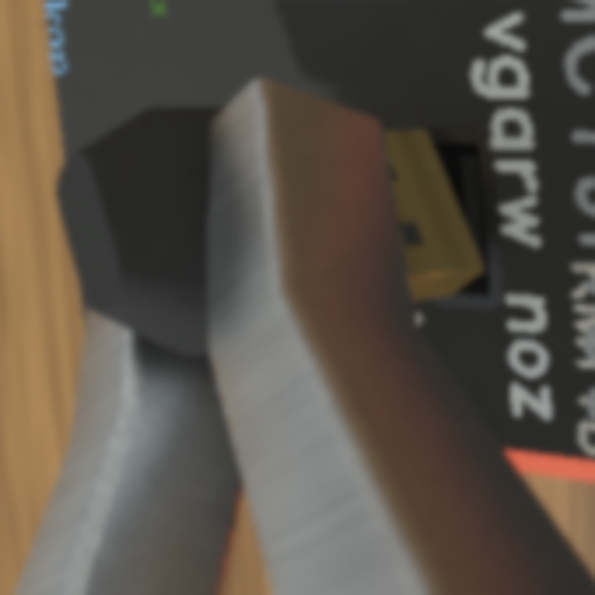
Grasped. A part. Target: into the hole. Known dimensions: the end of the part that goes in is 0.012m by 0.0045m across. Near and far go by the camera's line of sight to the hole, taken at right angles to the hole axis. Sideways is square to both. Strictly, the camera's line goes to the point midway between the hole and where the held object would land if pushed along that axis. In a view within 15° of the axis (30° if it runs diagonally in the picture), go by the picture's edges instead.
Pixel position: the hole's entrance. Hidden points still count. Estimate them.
(457, 219)
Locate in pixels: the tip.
(439, 212)
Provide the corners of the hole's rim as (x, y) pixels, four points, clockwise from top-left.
(423, 141), (479, 142), (491, 296), (436, 291)
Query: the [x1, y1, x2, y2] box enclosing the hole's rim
[423, 141, 491, 296]
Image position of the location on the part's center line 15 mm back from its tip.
(272, 224)
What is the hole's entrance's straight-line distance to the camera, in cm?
11.7 cm
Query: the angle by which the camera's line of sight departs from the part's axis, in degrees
48
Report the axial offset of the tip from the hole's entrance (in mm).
2.4
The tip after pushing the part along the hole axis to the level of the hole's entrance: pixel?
(455, 202)
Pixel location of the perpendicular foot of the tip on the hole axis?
(441, 229)
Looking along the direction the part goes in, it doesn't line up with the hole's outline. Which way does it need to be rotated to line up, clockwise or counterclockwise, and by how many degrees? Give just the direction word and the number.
clockwise 37
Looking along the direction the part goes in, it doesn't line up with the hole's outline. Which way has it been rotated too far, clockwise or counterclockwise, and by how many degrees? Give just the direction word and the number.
counterclockwise 37
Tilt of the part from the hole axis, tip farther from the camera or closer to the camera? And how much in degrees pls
9° closer
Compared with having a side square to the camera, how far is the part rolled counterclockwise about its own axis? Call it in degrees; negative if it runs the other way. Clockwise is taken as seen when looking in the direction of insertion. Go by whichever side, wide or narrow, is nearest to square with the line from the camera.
+27
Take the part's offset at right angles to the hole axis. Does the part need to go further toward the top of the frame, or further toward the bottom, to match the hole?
Further toward the bottom
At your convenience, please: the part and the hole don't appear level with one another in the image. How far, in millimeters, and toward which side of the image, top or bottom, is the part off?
Toward the top, 1.2 mm
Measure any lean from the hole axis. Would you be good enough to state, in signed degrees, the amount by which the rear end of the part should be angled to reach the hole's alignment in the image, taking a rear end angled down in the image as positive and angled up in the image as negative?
+20°
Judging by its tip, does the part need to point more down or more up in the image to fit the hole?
up
